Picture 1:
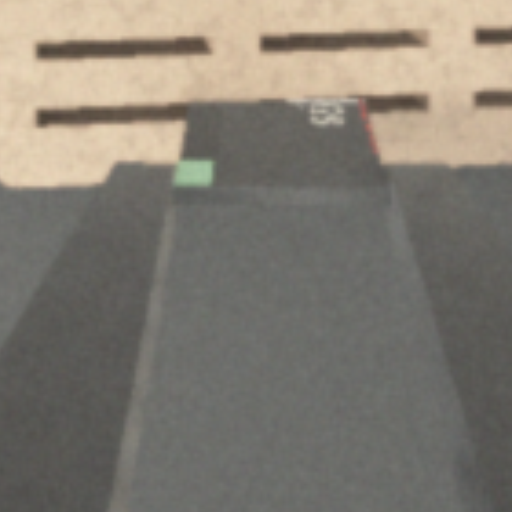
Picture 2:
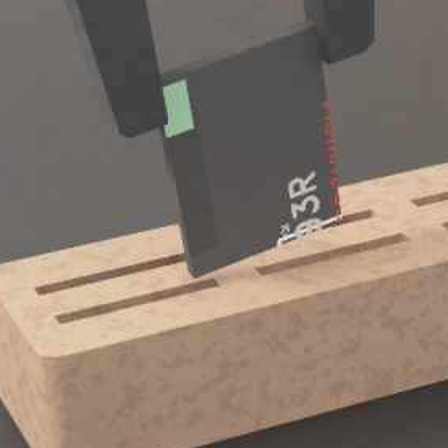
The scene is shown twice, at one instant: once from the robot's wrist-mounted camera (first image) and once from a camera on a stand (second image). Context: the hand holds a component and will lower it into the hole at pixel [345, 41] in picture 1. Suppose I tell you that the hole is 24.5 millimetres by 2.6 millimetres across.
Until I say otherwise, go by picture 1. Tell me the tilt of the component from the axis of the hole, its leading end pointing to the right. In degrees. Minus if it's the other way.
9
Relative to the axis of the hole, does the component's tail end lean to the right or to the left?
left
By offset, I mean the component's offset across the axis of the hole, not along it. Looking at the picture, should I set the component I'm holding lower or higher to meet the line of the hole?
higher
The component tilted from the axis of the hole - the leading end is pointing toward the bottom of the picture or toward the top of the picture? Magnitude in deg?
2° up
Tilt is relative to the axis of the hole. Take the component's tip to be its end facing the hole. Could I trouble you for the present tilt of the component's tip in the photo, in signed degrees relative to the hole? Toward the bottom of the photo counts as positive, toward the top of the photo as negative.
-2°
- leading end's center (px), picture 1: [276, 107]
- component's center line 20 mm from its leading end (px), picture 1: [279, 158]
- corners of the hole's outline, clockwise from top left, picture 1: [260, 34], [430, 29], [429, 47], [260, 53]
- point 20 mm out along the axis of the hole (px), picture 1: [383, 75]
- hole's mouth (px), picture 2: [305, 229]
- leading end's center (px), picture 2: [265, 247]
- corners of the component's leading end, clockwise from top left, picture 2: [188, 273], [335, 215], [342, 221], [194, 279]
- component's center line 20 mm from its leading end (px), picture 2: [246, 127]
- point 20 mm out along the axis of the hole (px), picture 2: [305, 106]
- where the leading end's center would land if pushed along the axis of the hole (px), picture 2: [266, 266]
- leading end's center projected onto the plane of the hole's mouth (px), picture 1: [272, 100]
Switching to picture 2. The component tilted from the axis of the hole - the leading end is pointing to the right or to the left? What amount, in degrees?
7° right
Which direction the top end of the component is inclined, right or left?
It is inclined to the left.
